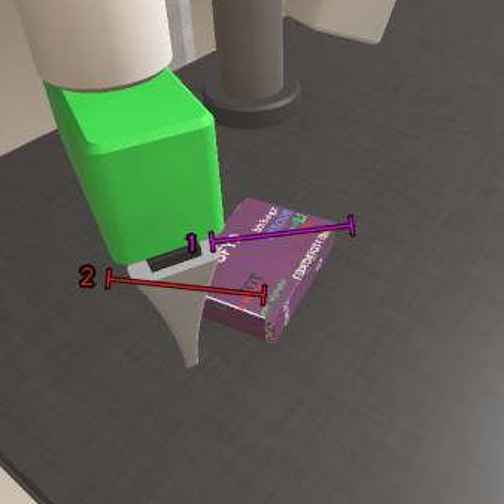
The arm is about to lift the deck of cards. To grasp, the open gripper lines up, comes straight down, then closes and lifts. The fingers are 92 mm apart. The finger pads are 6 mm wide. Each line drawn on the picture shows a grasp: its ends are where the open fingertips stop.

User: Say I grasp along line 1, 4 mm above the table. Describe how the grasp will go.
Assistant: It slips out as the fingers close.
